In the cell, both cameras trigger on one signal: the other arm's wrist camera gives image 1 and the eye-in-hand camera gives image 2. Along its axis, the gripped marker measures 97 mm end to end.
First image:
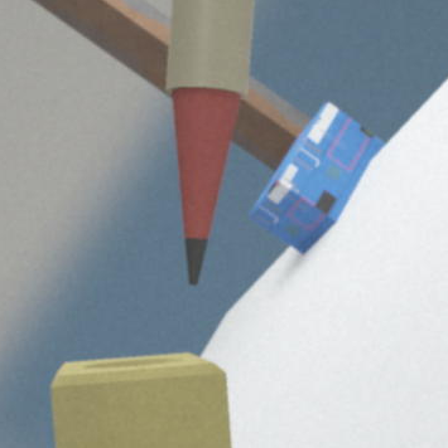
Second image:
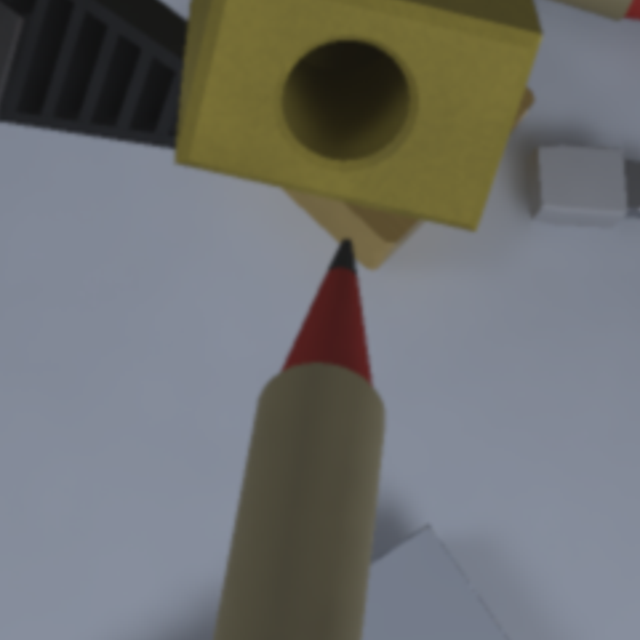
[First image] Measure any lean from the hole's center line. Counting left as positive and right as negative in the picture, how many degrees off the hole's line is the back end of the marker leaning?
-8°

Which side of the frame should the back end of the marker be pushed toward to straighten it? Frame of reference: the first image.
Left

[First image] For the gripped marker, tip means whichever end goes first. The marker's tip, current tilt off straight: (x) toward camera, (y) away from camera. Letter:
y

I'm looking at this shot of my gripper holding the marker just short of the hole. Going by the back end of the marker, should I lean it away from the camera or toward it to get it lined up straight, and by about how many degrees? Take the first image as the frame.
Away from the camera, 4°

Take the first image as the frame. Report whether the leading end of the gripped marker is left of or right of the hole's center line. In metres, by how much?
right, 0.011 m

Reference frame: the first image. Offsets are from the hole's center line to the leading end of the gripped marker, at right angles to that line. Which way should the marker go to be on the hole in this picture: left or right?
left

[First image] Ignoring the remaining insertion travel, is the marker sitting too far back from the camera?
Yes.

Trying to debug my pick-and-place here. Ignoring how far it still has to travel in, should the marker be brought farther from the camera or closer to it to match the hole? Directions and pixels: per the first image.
Closer

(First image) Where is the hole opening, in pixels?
(133, 363)

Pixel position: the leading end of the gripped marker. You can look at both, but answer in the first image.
(193, 285)

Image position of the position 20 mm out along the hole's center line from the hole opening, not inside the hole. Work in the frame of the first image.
(123, 237)

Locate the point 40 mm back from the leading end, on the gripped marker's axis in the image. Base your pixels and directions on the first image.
(210, 30)

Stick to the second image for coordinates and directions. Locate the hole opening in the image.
(346, 104)

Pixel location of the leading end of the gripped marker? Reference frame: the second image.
(346, 243)

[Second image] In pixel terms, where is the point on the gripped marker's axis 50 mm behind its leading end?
(300, 549)

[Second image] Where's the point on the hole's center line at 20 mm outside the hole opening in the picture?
(351, 184)

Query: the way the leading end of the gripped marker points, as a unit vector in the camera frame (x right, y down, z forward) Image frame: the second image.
[0.10, -0.68, 0.73]

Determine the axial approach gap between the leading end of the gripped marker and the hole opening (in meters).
0.012 m

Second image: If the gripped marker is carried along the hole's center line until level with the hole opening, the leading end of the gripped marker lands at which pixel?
(343, 195)

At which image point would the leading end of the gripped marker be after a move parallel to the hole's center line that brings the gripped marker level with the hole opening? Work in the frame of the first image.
(198, 356)

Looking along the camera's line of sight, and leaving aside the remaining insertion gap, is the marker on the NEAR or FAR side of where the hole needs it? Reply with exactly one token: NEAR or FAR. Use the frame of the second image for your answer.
FAR
